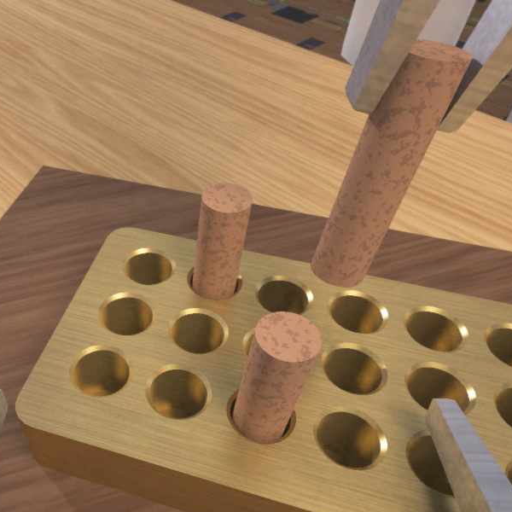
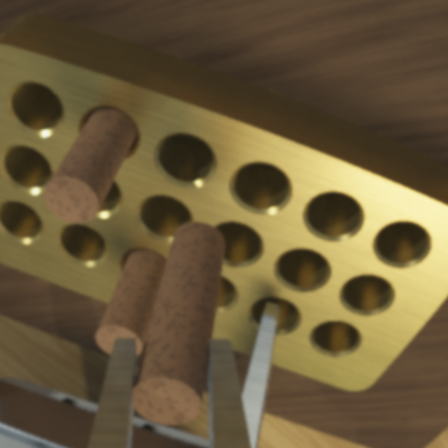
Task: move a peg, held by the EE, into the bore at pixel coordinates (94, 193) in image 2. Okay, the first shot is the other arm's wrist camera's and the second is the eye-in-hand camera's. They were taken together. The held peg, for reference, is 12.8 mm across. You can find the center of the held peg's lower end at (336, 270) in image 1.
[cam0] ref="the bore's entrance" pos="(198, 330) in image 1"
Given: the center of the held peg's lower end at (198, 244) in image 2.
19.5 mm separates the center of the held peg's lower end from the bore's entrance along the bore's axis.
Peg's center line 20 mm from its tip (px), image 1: (368, 198)
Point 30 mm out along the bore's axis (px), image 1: (209, 246)
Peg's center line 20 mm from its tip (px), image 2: (188, 297)
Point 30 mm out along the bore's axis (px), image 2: (56, 265)
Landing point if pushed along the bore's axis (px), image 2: (212, 196)
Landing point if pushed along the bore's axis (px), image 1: (315, 322)
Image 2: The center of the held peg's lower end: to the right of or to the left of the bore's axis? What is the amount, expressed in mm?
Right, 29 mm
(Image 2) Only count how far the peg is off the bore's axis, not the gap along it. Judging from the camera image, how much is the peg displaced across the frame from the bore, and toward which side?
29 mm toward the right
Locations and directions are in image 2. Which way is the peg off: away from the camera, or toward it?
toward
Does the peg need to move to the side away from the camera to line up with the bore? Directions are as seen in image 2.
Yes
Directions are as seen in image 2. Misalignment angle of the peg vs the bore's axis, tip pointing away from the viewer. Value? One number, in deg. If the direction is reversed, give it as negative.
6
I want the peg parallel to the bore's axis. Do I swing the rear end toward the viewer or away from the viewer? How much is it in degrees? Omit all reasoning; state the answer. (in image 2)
Away, 6 degrees
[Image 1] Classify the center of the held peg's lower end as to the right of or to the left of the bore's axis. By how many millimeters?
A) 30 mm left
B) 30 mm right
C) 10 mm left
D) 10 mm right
B
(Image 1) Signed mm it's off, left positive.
-30 mm
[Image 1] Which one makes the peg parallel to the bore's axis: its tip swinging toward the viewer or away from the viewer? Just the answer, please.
Away
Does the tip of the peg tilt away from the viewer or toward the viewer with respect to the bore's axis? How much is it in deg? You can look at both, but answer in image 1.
Toward, 6 degrees
